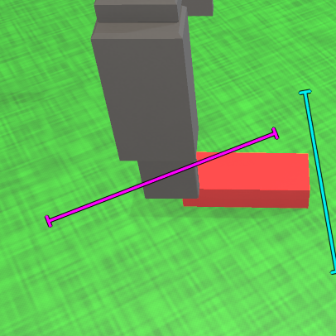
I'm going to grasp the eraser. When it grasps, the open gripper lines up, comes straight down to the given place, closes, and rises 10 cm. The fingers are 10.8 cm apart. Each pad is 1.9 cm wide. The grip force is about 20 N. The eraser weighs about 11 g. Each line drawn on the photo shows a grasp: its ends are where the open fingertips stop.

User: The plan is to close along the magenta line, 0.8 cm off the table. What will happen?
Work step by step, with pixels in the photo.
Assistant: Open fingertips: [48, 221] and [275, 133]
Way in: clear.
The fingers overlap it by 0.4 cm from their tips.
They meet a corner or a slope.
That's too steep for friction to hold.
Answer: It slips out as the fingers close.
